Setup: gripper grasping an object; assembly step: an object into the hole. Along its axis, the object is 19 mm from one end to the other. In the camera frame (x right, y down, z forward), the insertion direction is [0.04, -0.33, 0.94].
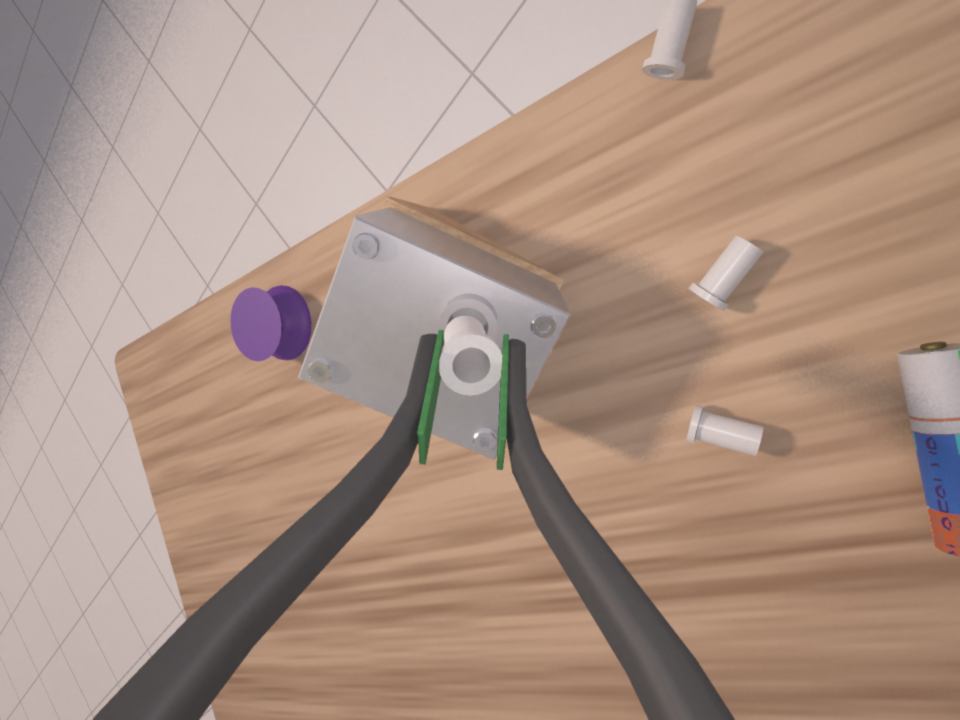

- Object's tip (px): [464, 335]
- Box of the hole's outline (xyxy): [446, 307, 488, 347]
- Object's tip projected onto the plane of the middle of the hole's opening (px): [470, 312]
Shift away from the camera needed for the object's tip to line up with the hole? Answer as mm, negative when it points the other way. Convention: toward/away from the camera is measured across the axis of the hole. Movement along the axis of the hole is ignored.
4
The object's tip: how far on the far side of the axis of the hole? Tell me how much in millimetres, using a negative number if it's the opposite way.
-4
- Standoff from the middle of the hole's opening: 20 mm
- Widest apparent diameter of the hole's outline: 42 px
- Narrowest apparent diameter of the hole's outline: 40 px
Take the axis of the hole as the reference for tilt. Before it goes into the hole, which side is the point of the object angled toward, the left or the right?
It's angled toward the left.
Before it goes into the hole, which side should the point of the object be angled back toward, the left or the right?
It should be angled back toward the right.
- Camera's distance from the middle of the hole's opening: 13.2 cm
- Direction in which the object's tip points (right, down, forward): [-0.09, -0.34, 0.94]
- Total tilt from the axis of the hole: 7.8°
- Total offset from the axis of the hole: 4 mm
